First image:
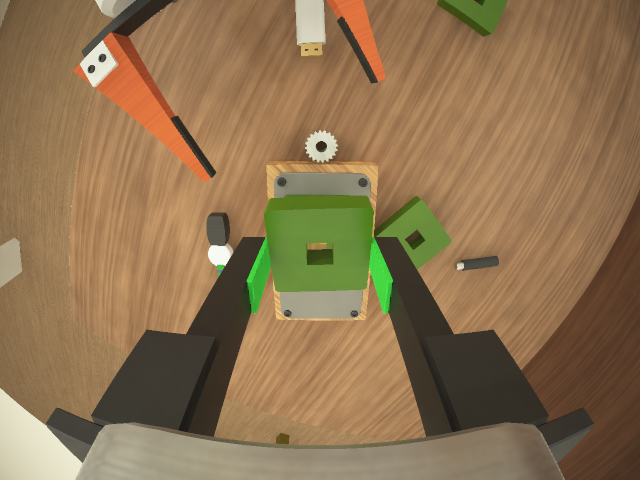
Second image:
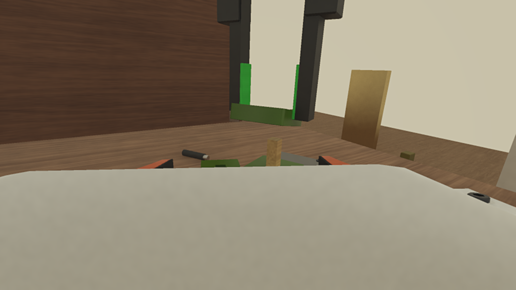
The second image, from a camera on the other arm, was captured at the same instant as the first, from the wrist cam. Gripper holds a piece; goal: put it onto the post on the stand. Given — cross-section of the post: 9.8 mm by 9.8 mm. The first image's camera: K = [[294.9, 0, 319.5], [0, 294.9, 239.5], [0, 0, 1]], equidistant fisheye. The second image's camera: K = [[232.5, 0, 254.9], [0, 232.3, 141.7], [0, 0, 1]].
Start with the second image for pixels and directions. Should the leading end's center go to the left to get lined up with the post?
no
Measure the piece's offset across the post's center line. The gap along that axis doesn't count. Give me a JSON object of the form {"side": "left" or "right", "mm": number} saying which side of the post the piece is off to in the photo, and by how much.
{"side": "left", "mm": 7.5}
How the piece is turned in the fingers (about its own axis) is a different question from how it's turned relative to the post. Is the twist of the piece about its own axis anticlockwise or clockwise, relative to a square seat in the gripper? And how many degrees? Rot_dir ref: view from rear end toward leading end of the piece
anticlockwise, 1 degree
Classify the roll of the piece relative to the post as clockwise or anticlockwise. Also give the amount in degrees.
anticlockwise, 2 degrees
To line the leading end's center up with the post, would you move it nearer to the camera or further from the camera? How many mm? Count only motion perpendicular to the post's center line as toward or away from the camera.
further, 12.8 mm
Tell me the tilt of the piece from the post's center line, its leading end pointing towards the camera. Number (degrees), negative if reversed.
10
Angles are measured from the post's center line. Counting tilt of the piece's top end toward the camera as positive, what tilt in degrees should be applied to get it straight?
10°
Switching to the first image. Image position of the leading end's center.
(319, 239)
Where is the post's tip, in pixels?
(317, 251)
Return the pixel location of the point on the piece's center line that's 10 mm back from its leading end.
(319, 251)
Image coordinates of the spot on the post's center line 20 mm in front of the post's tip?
(317, 269)
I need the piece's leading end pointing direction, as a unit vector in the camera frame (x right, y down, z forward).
[-0.02, -0.55, 0.83]
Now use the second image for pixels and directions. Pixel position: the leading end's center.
(267, 122)
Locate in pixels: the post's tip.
(274, 138)
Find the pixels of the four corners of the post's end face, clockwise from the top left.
(267, 139), (272, 136), (282, 138), (277, 141)
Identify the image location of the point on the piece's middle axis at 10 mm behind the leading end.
(268, 110)
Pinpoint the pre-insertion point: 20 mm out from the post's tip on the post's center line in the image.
(276, 116)
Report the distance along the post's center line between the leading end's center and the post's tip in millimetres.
17.1 mm
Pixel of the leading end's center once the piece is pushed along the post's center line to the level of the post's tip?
(265, 142)
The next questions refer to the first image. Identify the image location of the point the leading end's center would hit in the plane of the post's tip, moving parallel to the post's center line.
(319, 226)
